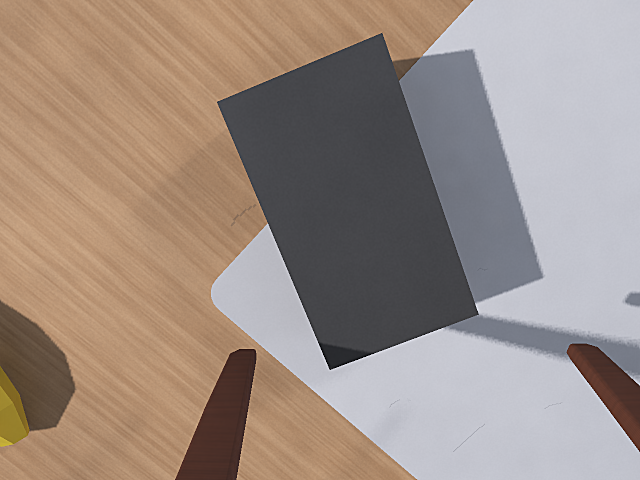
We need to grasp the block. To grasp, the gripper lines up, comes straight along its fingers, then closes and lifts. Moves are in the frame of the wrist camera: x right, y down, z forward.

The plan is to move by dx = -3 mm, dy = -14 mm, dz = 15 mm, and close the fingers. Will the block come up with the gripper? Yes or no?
Yes
